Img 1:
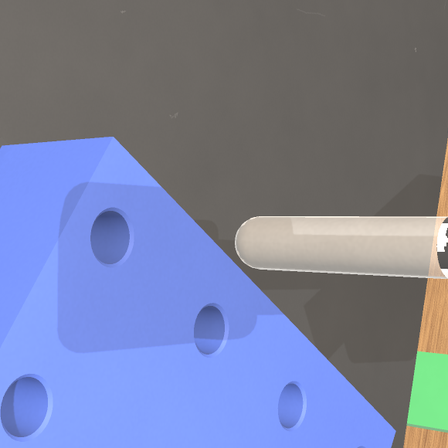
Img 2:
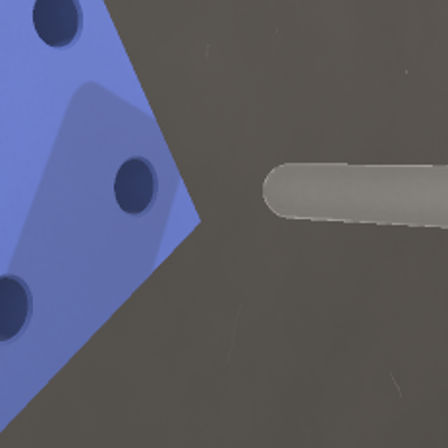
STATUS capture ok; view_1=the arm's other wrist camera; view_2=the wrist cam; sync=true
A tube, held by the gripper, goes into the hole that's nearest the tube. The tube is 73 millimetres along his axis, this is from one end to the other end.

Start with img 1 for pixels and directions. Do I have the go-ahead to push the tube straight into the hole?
Yes. It's lined up and straight, so push it straight in.
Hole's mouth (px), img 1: x=112, y=237
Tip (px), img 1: x=241, y=242
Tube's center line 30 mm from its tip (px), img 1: x=411, y=246
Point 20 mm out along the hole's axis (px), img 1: x=195, y=239
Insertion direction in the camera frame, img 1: [-0.73, 0.05, 0.68]
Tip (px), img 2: x=269, y=190
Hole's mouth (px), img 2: x=136, y=186
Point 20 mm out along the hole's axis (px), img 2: x=221, y=189
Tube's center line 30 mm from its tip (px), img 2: x=444, y=196
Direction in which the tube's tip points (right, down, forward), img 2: [-0.73, 0.05, 0.68]
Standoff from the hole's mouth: 30 mm
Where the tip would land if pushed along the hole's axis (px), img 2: x=136, y=185
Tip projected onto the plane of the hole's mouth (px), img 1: x=112, y=238
